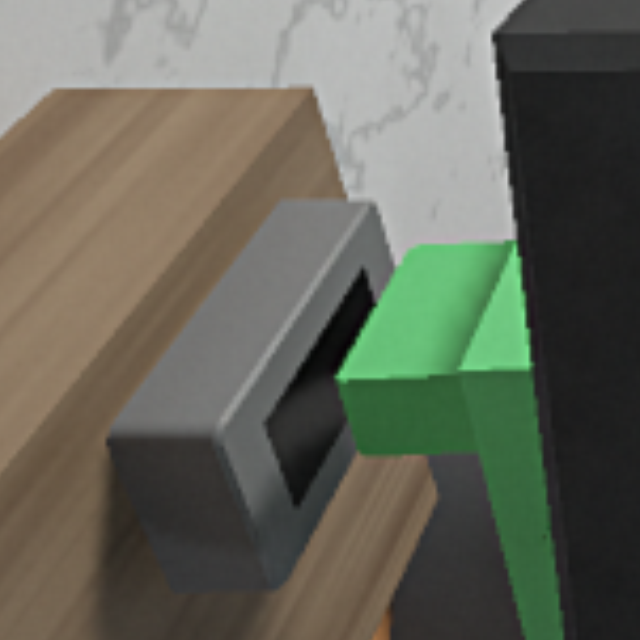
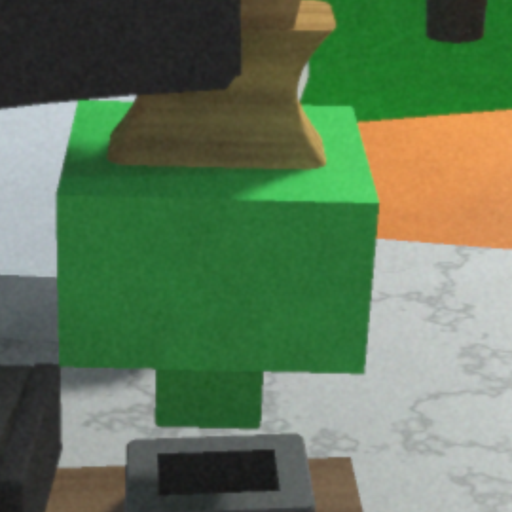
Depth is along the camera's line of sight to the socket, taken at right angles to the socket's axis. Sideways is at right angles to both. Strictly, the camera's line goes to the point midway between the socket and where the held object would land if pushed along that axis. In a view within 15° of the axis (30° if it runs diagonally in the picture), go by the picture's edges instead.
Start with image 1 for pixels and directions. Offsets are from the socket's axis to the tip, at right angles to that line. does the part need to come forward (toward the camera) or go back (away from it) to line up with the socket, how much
back, 4.7 mm
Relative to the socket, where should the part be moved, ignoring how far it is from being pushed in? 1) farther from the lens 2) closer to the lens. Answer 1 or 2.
1
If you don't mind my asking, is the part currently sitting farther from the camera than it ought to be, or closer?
closer
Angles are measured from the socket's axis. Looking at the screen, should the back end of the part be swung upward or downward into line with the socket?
downward
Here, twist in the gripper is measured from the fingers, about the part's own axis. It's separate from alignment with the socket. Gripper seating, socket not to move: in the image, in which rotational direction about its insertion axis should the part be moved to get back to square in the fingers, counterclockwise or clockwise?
Clockwise
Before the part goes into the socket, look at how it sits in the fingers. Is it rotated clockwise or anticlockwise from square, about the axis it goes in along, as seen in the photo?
It's rotated anticlockwise from square.
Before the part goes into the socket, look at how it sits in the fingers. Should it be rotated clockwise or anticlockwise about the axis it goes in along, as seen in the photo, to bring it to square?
It should be rotated clockwise.
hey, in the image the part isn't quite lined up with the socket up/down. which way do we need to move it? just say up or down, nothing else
down
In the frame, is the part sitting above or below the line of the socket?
Above
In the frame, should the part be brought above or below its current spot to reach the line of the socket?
Below
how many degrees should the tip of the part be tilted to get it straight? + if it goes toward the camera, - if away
-2°
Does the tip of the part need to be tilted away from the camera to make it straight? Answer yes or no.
yes
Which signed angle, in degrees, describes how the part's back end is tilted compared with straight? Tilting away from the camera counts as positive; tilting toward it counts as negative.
+2°
